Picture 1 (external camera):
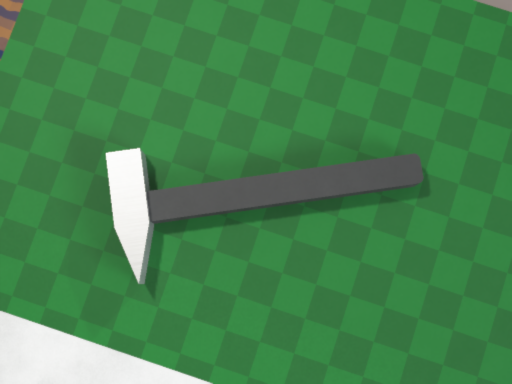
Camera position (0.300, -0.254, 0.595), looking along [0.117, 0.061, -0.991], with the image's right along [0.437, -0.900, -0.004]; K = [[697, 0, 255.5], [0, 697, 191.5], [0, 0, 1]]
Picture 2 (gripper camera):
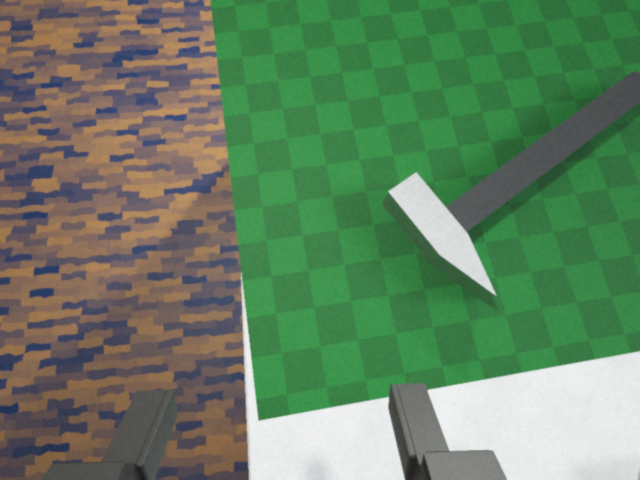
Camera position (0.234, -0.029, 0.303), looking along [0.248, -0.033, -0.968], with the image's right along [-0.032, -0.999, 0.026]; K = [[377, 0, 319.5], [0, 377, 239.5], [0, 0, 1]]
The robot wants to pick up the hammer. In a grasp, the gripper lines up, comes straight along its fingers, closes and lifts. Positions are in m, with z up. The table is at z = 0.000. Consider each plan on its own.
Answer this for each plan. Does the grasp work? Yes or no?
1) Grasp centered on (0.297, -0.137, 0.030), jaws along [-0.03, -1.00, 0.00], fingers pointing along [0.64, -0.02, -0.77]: No
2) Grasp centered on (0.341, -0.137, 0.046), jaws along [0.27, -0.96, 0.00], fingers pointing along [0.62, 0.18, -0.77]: No
